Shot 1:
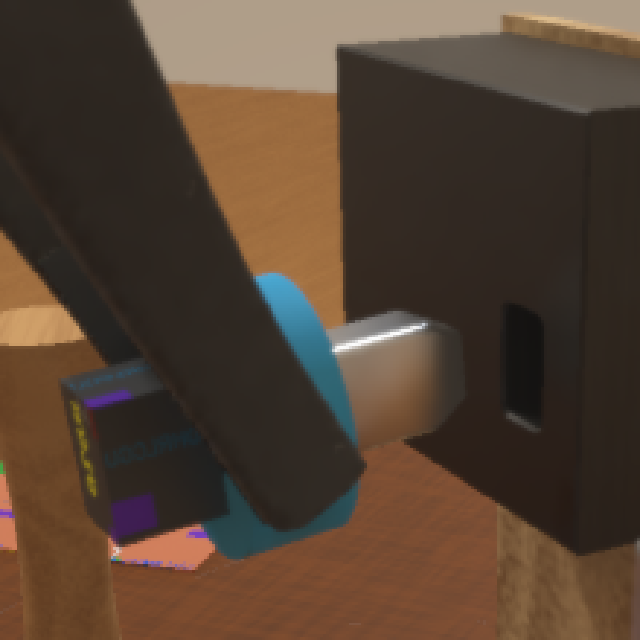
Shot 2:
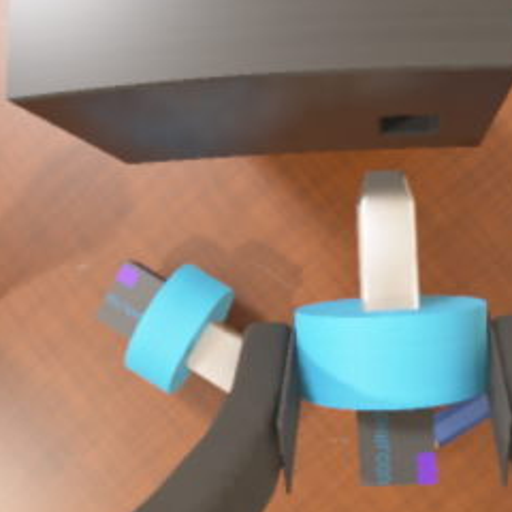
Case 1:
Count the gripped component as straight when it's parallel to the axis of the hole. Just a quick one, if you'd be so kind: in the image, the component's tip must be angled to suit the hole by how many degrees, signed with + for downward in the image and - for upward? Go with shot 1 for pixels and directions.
+6°
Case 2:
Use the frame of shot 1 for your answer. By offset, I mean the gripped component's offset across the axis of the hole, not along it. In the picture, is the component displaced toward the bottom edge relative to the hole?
No
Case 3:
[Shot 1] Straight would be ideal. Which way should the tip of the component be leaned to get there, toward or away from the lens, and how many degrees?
Away from the lens, 2°
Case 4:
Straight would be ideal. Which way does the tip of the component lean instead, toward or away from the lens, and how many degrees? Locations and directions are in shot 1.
Toward the lens, 2°
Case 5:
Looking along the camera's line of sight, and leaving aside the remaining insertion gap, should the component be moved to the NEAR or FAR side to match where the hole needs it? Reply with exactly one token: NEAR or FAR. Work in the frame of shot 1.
NEAR
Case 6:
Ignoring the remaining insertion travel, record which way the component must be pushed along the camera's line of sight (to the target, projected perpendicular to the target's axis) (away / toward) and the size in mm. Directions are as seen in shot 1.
Toward, 3.8 mm
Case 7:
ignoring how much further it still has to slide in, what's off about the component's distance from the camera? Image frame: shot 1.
it's too far
